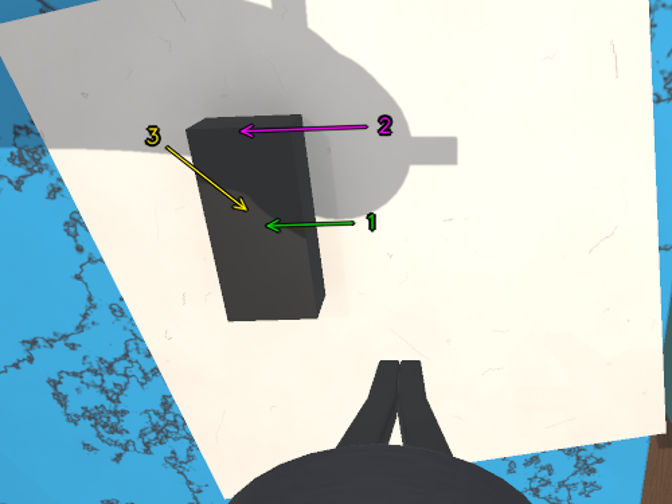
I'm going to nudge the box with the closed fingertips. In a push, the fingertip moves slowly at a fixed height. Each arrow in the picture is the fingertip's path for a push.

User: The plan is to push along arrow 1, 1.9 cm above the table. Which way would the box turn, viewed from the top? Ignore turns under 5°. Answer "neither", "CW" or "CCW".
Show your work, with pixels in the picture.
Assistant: The push goes from (352, 223) to (267, 225).
In the picture, it goes mostly left.
The center of mass is at (263, 221). Projected to the push's height, it's at (259, 227).
The push's line passes through the center of mass.
Pushing left, through the center of mass, slides it with almost no turn.
Answer: neither
